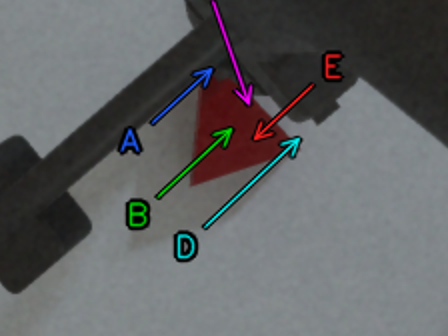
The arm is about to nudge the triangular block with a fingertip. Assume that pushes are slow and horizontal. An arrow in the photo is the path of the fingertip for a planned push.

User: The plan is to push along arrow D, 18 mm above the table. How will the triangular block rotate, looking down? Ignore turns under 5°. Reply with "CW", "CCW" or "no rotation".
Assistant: CCW
